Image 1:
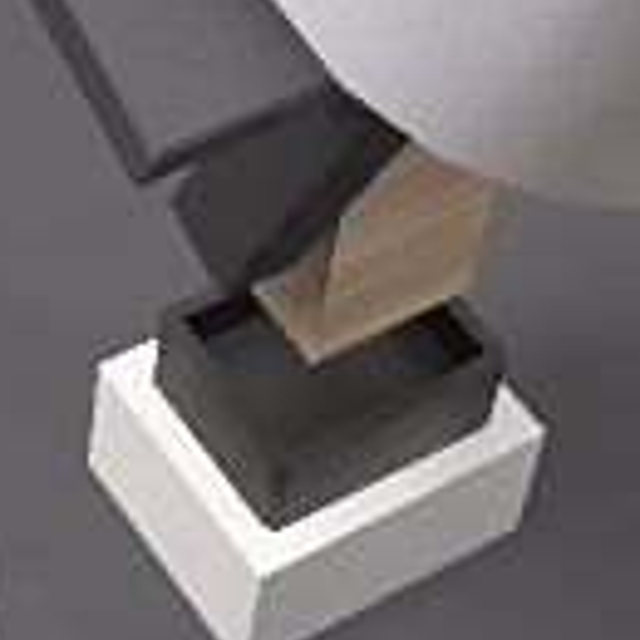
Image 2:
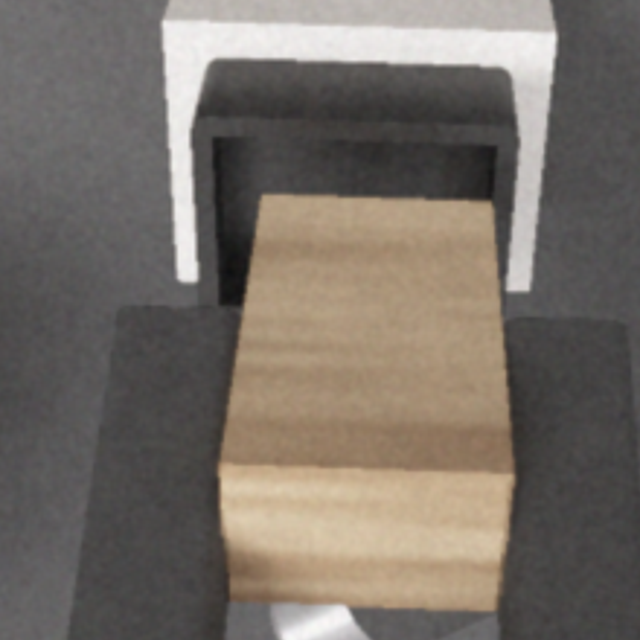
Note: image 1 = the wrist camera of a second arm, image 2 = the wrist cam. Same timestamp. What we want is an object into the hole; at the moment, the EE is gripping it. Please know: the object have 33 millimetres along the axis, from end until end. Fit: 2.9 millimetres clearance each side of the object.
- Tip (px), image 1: (351, 282)
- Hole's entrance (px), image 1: (334, 335)
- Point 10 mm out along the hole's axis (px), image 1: (346, 275)
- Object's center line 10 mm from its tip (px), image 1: (364, 220)
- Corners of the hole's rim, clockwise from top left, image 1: (180, 318), (377, 227), (488, 353), (286, 452)
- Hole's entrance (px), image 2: (352, 228)
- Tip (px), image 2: (375, 259)
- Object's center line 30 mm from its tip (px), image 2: (365, 516)
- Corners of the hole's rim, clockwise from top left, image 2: (211, 136), (497, 145), (483, 314), (218, 306)
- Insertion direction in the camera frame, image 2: [0.02, -0.53, 0.85]
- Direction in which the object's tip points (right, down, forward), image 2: [0.02, -0.53, 0.85]
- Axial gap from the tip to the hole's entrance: 6.2 mm
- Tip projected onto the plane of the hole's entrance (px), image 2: (376, 218)
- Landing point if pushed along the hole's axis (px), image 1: (343, 319)

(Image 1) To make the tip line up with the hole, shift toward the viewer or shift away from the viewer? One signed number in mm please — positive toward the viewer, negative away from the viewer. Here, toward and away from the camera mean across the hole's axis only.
2.4

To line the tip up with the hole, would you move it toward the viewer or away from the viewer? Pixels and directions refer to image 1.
Toward

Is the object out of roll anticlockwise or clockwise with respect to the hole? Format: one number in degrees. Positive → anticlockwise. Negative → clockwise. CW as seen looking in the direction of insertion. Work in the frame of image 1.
0.0

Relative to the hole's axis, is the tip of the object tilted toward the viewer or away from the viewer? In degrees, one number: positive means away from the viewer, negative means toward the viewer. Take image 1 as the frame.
0.1
